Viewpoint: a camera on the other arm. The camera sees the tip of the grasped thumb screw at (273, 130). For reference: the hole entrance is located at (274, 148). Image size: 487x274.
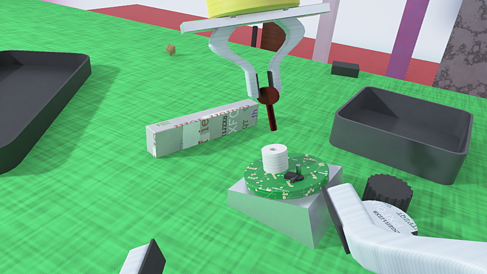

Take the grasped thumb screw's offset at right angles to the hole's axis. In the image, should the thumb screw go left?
Yes
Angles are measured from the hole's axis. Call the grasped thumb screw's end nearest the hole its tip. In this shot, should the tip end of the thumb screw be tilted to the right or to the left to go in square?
It should be tilted to the left.
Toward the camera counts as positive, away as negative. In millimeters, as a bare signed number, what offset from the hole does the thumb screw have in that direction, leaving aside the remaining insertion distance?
-4
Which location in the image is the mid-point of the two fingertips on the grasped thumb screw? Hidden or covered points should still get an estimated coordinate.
(265, 95)
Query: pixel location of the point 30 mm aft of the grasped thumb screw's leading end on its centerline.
(266, 89)
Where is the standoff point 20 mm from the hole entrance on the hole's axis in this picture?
(271, 122)
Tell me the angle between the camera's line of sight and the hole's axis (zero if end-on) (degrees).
67 degrees
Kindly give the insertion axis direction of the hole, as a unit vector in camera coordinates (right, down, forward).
[0.12, 0.93, 0.35]
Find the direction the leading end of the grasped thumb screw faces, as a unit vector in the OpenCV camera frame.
[0.20, 0.91, 0.37]
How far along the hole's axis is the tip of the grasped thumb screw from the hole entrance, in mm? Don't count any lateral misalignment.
13 mm
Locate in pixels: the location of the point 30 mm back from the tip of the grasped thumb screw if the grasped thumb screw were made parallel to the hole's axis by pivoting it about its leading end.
(269, 88)
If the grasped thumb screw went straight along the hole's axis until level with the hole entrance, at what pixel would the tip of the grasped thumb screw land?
(275, 146)
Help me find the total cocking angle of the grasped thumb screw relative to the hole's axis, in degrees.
5 degrees
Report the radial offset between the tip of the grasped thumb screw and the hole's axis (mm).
4 mm
